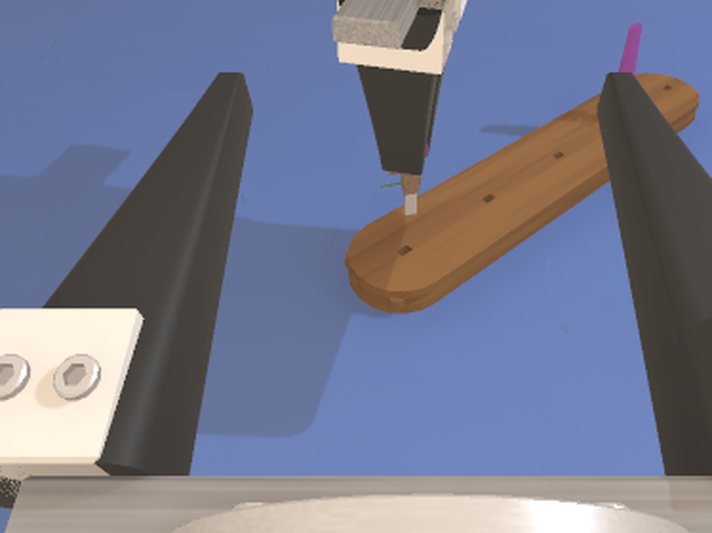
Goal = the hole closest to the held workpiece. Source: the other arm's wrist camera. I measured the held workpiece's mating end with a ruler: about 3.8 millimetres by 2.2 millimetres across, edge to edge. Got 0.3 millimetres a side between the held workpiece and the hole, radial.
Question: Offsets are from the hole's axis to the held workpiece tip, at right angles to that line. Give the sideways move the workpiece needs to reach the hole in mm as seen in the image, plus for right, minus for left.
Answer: -1.4 mm
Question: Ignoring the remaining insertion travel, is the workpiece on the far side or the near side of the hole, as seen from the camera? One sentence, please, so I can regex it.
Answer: It is on the far side.
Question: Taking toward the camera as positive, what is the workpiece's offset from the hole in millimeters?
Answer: -11.6 mm
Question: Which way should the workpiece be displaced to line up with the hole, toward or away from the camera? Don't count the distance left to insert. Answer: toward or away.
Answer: toward
